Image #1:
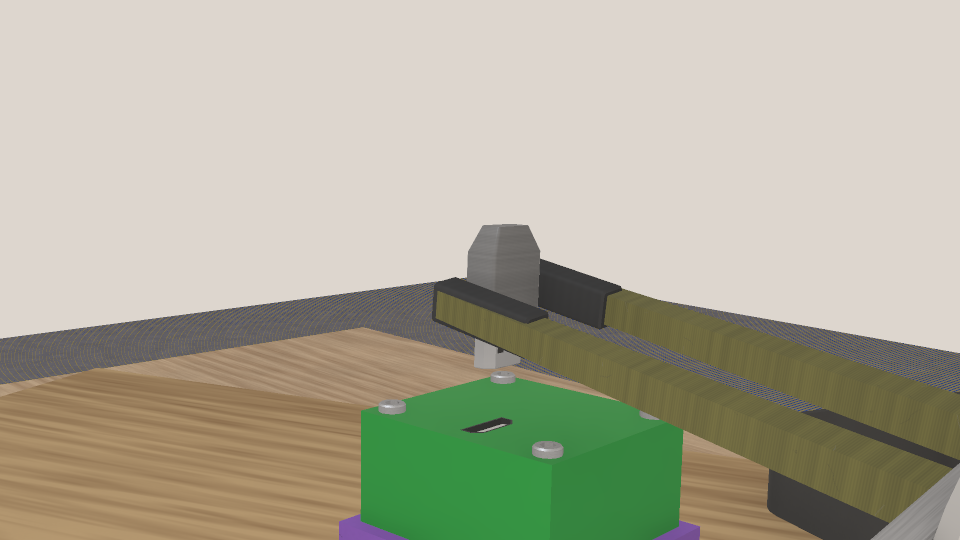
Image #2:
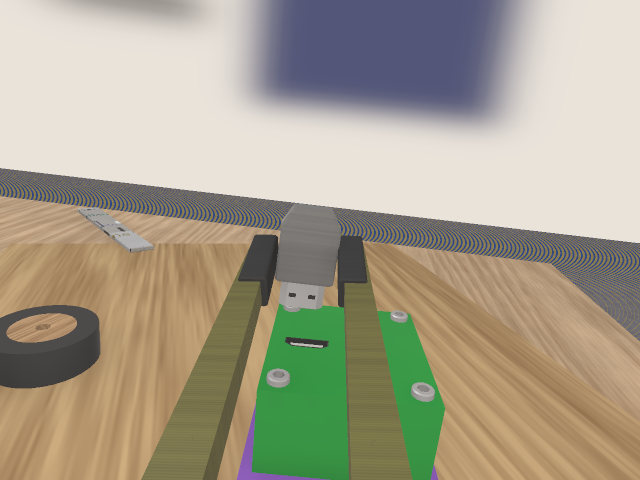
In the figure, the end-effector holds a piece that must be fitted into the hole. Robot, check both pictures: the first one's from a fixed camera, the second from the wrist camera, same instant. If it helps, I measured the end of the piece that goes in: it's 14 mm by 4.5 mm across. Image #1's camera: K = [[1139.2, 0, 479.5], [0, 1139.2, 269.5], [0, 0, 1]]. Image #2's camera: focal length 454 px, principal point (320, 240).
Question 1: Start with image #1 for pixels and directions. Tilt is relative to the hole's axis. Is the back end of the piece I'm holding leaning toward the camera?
No.
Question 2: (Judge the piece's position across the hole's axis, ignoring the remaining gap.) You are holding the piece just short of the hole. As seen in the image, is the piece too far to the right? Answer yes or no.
Yes
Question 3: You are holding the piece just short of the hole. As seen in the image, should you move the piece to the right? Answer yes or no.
No
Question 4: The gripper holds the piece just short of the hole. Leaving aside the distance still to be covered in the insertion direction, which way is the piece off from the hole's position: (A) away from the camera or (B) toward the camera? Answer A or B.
B
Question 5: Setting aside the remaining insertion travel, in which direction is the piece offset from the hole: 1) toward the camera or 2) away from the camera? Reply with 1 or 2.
1
